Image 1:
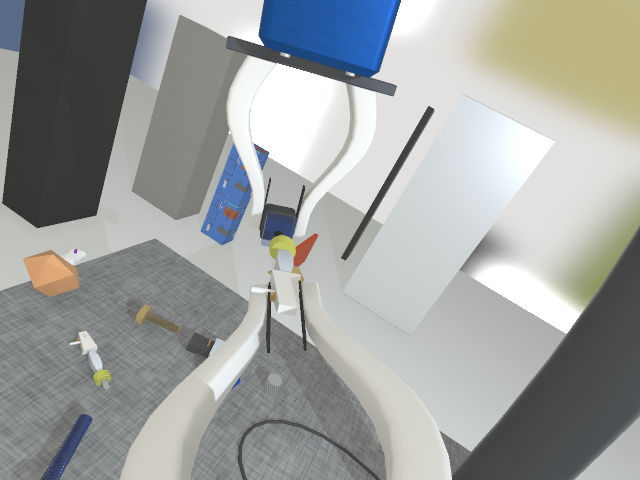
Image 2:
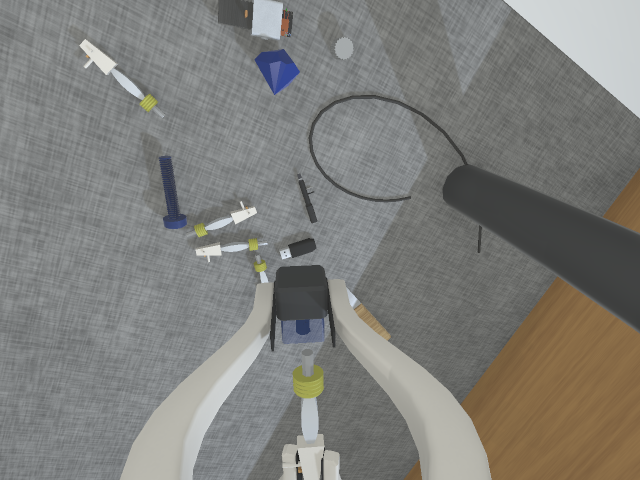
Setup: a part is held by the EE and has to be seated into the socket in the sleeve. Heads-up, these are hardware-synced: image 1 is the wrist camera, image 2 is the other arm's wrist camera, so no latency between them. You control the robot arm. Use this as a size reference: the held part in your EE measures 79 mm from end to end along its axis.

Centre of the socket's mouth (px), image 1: x=278, y=235
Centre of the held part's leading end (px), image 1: x=281, y=238
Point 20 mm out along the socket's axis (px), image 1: x=278, y=249
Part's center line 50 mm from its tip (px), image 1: x=284, y=276
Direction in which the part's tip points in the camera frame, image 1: [-0.13, -0.35, 0.93]
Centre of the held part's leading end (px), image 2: x=307, y=352
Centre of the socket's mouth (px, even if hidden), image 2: x=303, y=330
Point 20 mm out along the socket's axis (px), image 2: x=304, y=365
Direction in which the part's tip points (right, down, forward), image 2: [-0.02, -0.94, -0.33]
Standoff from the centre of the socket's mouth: 10.1 mm
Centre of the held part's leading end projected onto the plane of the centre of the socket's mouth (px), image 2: x=306, y=334
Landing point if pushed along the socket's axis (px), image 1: x=281, y=231
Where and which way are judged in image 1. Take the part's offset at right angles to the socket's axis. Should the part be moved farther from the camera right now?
Yes
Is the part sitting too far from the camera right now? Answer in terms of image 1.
No
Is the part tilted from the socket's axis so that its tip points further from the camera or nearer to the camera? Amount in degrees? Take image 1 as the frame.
Further, 4 degrees
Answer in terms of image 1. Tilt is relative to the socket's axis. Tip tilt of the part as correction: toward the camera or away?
As correction, the tip should be tilted 4° toward the camera.
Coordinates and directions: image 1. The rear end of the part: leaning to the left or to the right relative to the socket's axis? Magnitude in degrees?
Right, 1 degree
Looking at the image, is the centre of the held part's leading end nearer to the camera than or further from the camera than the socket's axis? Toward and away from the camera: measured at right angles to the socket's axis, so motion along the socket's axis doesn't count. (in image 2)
Nearer
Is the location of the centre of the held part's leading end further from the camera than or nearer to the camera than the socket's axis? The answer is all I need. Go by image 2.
Nearer
